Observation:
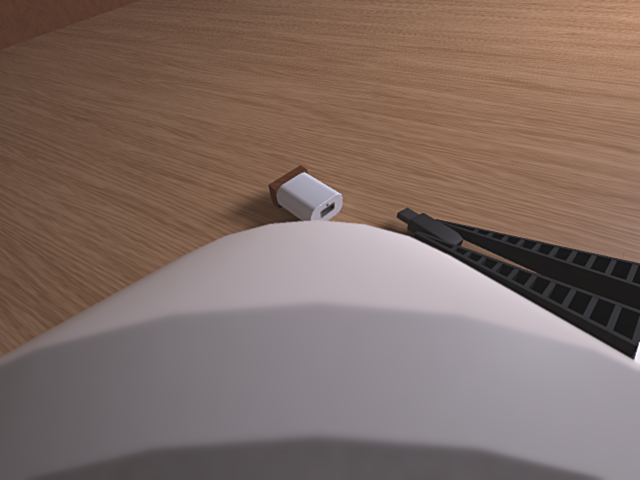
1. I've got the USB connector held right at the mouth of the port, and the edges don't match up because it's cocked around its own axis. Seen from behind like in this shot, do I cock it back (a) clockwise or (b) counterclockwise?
b
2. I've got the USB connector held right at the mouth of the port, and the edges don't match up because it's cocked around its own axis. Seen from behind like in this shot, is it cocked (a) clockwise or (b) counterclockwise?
a
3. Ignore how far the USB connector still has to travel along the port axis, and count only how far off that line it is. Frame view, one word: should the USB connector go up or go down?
down
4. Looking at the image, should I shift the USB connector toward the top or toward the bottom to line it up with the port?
Shift it toward the bottom of the image.
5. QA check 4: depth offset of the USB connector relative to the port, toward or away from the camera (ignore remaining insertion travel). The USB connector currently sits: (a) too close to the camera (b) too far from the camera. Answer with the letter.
b
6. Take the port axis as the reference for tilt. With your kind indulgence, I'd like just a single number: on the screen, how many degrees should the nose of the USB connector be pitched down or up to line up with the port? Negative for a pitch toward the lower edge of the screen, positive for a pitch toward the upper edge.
-2°
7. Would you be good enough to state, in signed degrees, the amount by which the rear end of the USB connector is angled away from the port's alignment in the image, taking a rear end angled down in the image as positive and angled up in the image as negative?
+2°
